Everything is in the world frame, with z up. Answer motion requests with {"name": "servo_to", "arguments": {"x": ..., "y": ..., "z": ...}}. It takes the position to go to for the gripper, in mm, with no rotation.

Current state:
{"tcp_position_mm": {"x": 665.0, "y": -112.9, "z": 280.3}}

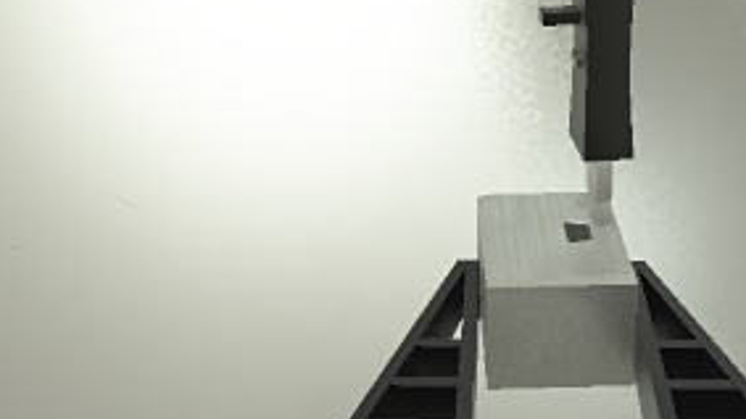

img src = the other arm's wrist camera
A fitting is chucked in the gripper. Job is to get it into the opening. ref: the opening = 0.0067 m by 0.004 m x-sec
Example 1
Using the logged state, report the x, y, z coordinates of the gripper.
{"x": 665.0, "y": -112.9, "z": 280.3}

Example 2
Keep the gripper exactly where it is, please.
{"name": "servo_to", "arguments": {"x": 665.0, "y": -112.9, "z": 280.3}}
